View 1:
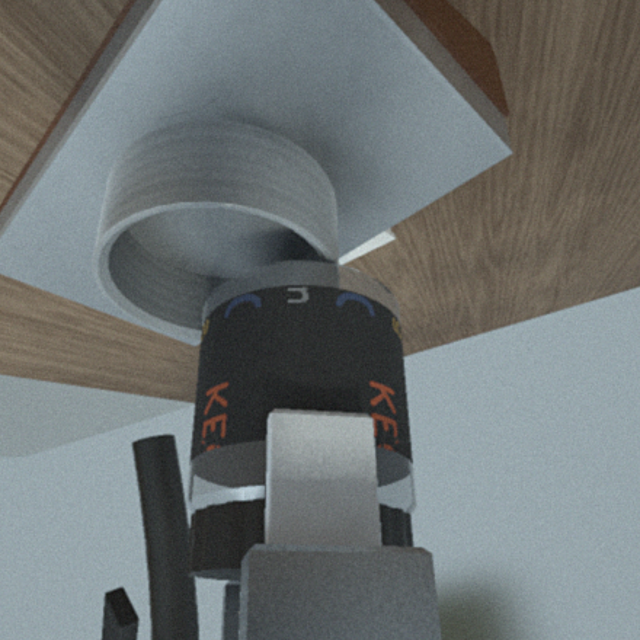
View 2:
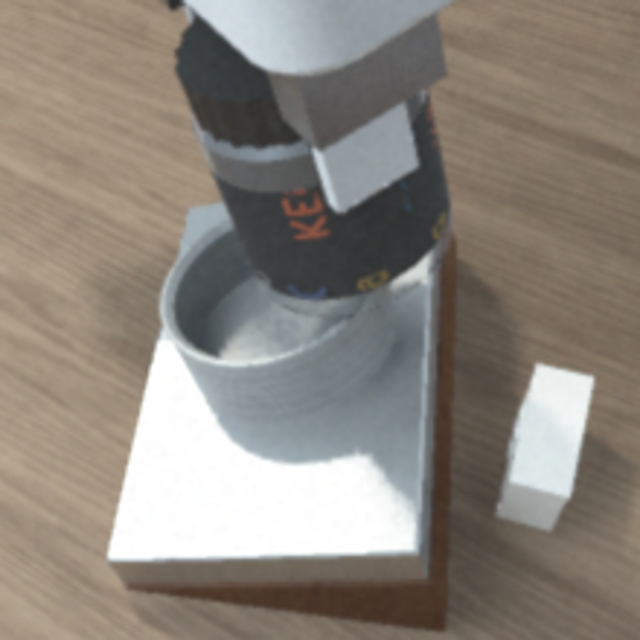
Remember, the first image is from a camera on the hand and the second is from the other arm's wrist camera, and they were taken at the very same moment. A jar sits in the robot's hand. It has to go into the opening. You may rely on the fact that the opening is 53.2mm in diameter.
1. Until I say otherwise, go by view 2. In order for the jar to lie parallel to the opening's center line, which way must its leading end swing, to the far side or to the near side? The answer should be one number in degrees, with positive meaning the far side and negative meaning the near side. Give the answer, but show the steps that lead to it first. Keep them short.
Leading end at (351, 245)
10 mm back along its center line: (343, 217)
If it were straight, that would be at (343, 216)
The difference has a component of 0.4 px to the near side
At about 2.64 px/mm, that's 0.4 / 2.64 = 0.2 mm
Its tail end leans asin(0.2 / 10) = 1° that way, so its leading end points to the far side
So: -1

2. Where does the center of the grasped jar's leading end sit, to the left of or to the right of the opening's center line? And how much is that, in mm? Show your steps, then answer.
Leading end at (351, 245), opening at (266, 277)
Gap along the axis ≈ 0.8 mm
Pushed straight in, it lands at (352, 247)
Its miss has a component of 91.4 px right
Scale that way ≈ 3.96 px/mm
Offset = 91.4 / 3.96 = 23.1 mm
So: Right, 23.1 mm
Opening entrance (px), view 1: (219, 287)
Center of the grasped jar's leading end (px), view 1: (301, 313)
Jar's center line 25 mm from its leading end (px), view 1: (301, 401)
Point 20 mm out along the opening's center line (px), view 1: (214, 360)
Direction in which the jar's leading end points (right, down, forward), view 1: [0.01, -0.91, 0.42]
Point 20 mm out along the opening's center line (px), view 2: (243, 220)
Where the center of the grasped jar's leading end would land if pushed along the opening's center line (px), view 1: (301, 310)

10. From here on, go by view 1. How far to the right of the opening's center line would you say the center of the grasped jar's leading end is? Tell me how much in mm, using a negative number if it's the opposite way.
21.1

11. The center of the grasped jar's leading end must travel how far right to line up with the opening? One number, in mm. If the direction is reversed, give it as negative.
-21.1
